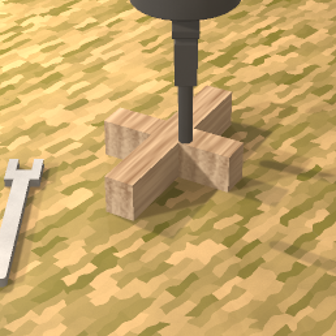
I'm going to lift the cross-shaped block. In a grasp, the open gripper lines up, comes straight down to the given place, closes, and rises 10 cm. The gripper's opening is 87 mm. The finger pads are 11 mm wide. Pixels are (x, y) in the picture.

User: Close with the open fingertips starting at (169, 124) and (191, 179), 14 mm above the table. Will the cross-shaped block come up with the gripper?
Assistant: Yes
